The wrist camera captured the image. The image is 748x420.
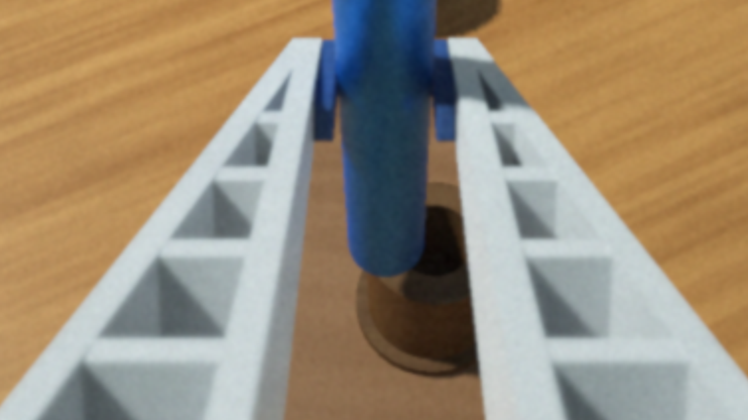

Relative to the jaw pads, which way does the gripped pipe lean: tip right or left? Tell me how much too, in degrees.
0 deg
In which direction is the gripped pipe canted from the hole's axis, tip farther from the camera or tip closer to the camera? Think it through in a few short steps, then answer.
If it were straight, the gripped pipe would be seen about 28° from end-on
It's seen about 23° from end-on
Its top leans 28 - 23 = 5° closer to the camera, so its tip points farther from the camera
=> farther
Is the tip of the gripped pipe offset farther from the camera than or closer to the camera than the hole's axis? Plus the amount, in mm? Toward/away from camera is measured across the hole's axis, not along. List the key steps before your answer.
Tip at (385, 240), hole at (434, 239)
Gap along the axis ≈ 10.9 mm
Pushed straight in, it lands at (385, 275)
Its miss has a component of 37.5 px closer to the camera
Scale that way ≈ 5.97 px/mm
Offset = 37.5 / 5.97 = 6.3 mm
=> 6.3 mm closer
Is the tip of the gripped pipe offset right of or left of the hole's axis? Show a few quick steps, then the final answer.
Tip at (385, 240), hole at (434, 239)
Gap along the axis ≈ 10.9 mm
Pushed straight in, it lands at (385, 275)
Its miss has a component of 47.3 px left
Scale that way ≈ 6.5 px/mm
Offset = 47.3 / 6.5 = 7.3 mm
=> left
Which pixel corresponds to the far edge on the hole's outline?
(434, 204)
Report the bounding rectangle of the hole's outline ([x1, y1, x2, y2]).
[395, 205, 473, 276]
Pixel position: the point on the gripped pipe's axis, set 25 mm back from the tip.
(385, 164)
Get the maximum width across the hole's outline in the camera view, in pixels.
78
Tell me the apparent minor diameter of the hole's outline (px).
71
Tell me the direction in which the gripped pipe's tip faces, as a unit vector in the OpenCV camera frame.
[0.00, 0.61, 0.79]
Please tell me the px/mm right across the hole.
6.4
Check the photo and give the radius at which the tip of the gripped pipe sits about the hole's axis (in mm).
9.6
